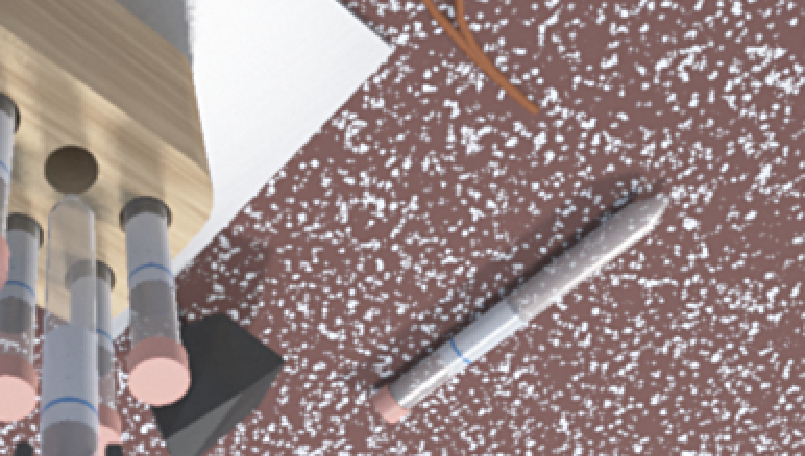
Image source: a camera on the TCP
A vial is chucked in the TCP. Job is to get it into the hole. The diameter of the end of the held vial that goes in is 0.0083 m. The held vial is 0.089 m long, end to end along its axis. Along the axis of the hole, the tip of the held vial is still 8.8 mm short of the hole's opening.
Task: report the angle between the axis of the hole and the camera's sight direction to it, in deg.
30

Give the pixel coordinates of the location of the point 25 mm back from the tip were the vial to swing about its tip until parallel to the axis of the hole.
(70, 276)

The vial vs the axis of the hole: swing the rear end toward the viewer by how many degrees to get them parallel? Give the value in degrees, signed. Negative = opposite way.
0

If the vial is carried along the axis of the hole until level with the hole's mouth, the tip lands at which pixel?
(71, 173)

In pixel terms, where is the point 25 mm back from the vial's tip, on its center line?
(70, 276)

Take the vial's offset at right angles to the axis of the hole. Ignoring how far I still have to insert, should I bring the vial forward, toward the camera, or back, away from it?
I should bring it forward.

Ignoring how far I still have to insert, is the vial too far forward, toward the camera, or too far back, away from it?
It's too far back.

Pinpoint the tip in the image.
(71, 198)

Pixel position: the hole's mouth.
(71, 170)

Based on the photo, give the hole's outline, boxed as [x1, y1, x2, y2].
[43, 144, 99, 194]

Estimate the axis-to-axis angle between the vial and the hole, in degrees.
0
